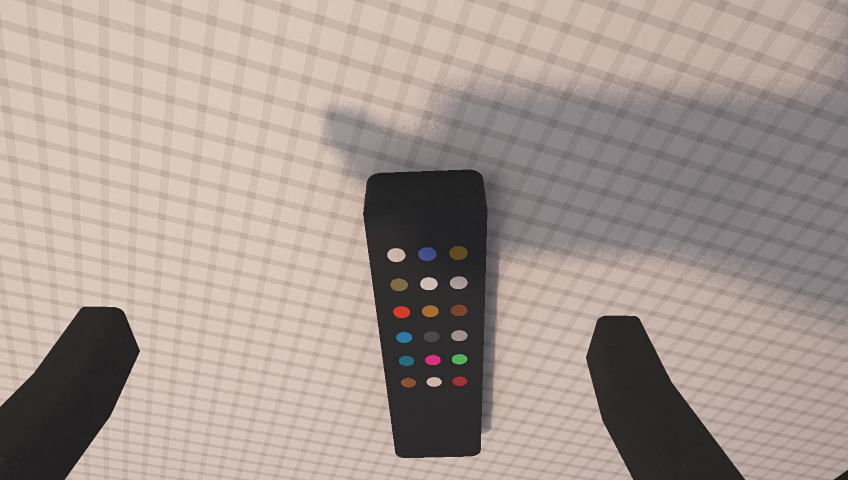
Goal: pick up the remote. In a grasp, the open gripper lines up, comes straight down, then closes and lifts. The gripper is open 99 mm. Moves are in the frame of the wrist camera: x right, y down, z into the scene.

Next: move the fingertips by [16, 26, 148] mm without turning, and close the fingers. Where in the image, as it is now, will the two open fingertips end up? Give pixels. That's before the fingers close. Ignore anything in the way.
[321, 341] and [539, 345]

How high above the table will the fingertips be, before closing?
13 mm

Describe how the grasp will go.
It's held firmly, and lifts cleanly.

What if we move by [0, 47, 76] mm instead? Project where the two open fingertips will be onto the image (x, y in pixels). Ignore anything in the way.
[238, 437] and [531, 440]

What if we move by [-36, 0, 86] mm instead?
[143, 296] and [424, 300]

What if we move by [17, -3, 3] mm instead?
[215, 318] and [664, 326]
